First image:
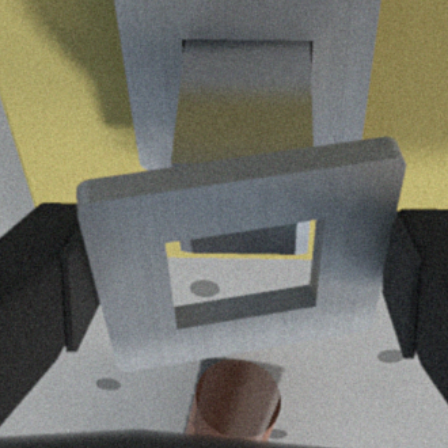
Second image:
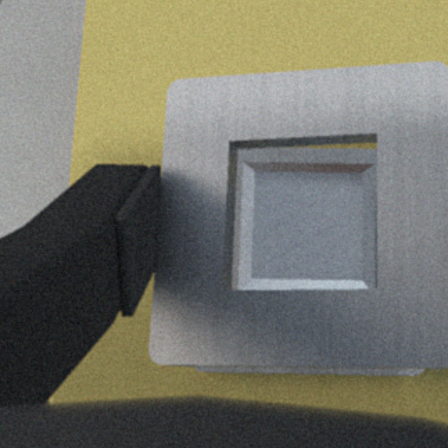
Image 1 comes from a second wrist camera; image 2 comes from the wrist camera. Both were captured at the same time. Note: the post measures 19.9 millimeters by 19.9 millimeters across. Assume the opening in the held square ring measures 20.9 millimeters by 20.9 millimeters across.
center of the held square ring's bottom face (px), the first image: (241, 254)
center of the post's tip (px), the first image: (242, 221)
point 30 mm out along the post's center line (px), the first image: (235, 409)
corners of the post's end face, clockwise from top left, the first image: (184, 183), (299, 185), (295, 255), (191, 253)
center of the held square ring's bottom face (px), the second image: (306, 218)
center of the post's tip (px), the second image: (307, 225)
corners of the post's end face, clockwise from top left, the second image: (254, 171), (362, 172), (362, 280), (250, 278)
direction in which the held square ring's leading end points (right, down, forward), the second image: [0.23, 0.26, 0.94]
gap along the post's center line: 6.3 mm
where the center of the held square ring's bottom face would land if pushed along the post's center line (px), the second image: (307, 227)
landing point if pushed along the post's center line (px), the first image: (242, 220)

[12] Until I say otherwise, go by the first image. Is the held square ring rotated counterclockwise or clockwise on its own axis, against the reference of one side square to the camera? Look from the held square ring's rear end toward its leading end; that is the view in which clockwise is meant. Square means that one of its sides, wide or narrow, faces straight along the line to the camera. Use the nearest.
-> clockwise

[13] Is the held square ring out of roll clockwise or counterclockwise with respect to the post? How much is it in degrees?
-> 0°

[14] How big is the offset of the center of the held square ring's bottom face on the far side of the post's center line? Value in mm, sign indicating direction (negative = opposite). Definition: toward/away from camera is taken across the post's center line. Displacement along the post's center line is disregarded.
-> -0.3

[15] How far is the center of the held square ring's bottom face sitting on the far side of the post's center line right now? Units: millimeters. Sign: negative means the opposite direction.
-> -0.3

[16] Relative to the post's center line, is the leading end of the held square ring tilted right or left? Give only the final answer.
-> left

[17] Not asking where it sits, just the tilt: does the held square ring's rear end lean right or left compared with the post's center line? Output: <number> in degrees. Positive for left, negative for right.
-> -12

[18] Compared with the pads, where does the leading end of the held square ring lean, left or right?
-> left

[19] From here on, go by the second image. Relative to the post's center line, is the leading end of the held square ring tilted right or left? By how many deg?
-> right, 12°

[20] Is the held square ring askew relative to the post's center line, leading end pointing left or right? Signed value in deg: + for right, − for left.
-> 12
